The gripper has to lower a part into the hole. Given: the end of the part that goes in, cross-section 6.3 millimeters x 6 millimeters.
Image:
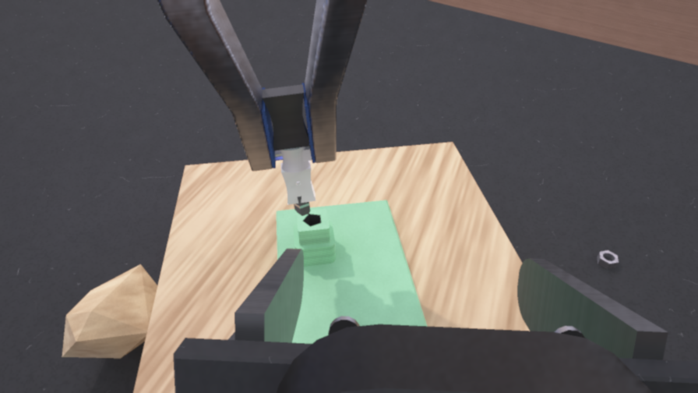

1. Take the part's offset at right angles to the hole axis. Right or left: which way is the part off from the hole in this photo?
It's off to the left.
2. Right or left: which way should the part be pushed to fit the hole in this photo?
It should be pushed to the right.
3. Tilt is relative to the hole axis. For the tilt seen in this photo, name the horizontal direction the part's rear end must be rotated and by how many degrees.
Right, 3.2°
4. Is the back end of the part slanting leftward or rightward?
It slants leftward.
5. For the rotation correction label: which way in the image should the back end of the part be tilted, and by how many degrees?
Right, 3.2°
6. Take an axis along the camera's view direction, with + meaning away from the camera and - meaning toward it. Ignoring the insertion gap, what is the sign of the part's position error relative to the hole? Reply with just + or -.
-
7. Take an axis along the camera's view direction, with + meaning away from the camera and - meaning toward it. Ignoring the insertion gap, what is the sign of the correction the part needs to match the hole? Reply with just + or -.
+
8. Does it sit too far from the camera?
No.
